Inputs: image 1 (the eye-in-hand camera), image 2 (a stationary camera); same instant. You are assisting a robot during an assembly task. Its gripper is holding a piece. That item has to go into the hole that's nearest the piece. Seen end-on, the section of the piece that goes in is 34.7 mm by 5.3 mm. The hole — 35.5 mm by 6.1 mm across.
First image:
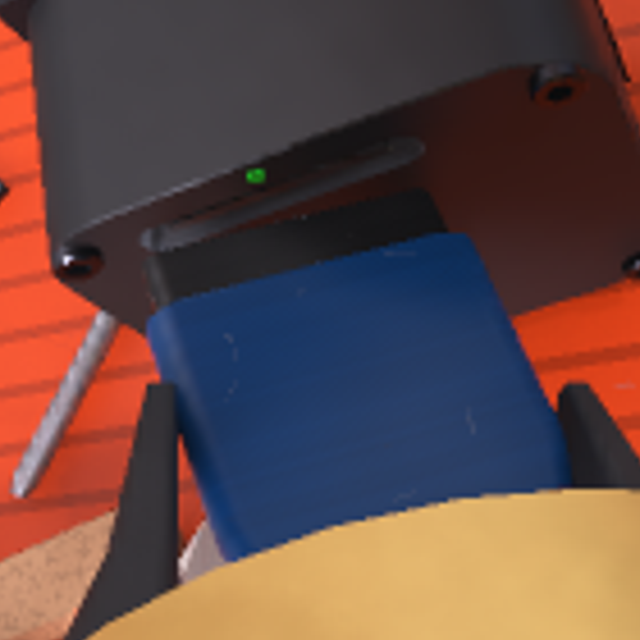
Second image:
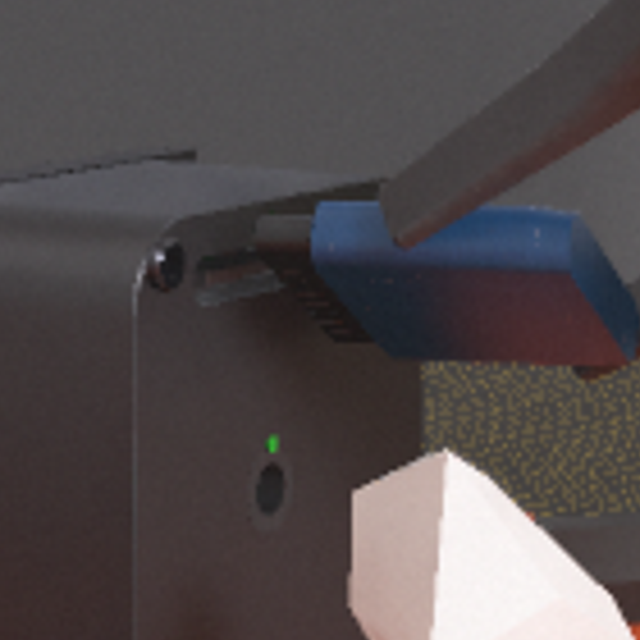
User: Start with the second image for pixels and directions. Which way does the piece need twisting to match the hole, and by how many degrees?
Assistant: Counterclockwise, 29°
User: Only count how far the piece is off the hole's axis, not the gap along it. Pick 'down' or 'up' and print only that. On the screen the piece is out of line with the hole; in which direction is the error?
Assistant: down
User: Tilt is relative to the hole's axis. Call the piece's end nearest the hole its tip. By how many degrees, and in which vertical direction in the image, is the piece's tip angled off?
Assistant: 3° down
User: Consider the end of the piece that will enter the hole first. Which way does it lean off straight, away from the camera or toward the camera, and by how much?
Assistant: Toward the camera, 11°
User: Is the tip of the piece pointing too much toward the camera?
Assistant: Yes
